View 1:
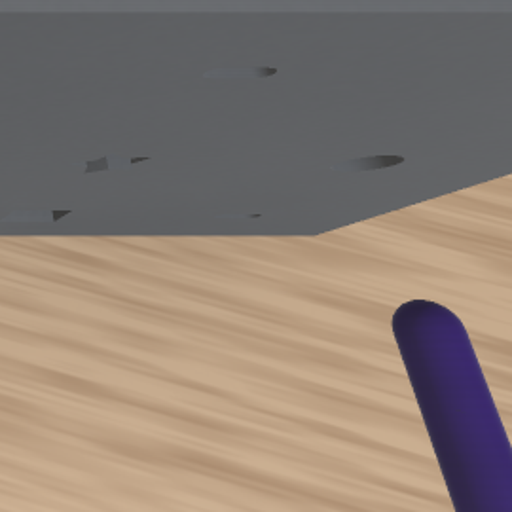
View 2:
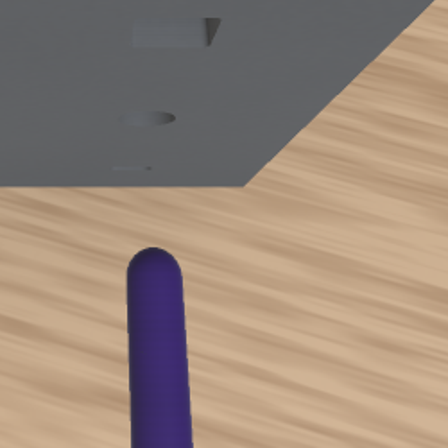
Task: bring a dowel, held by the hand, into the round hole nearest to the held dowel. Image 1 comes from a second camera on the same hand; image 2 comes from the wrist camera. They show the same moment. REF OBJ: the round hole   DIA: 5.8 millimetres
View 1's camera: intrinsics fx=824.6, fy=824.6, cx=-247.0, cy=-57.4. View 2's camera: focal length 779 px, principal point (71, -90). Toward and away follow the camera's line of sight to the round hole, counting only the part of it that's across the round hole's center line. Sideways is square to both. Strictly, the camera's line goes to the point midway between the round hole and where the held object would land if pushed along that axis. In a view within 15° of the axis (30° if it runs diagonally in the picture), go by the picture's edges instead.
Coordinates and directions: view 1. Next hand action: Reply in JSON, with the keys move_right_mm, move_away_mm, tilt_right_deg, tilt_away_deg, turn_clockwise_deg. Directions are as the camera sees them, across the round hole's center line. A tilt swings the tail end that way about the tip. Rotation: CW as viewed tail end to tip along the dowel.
{"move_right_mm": 0.0, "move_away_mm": 0.0, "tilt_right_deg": 0, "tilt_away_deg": 0, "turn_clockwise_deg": 0}
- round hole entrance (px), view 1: (367, 163)
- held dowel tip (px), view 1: (417, 300)
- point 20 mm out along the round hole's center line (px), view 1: (457, 409)
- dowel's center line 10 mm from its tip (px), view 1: (466, 435)
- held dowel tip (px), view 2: (152, 247)
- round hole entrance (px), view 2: (146, 118)
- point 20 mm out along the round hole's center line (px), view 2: (157, 351)
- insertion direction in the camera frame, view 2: [0.00, -0.87, 0.49]
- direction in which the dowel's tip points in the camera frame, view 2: [0.00, -0.87, 0.49]
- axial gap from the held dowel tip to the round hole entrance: 11.8 mm
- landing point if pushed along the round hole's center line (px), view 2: (146, 118)
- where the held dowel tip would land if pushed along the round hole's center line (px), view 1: (367, 163)
